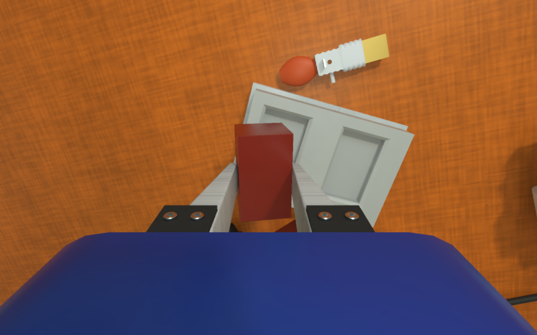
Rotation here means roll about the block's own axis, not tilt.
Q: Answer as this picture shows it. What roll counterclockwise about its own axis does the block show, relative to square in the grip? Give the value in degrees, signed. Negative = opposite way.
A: 0

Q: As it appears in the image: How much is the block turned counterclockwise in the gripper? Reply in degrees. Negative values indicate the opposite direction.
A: 0
